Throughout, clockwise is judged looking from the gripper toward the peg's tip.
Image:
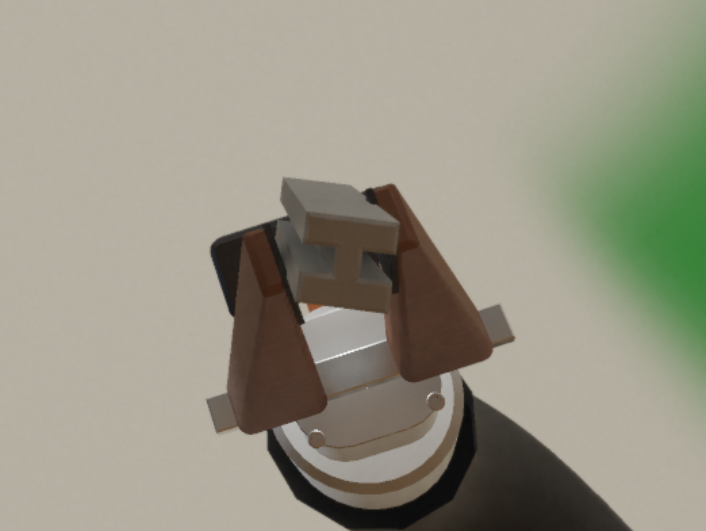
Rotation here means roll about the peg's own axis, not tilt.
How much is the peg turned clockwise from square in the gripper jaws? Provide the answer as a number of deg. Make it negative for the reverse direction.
-26.4
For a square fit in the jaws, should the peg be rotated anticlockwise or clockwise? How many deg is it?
Clockwise, 26.4°
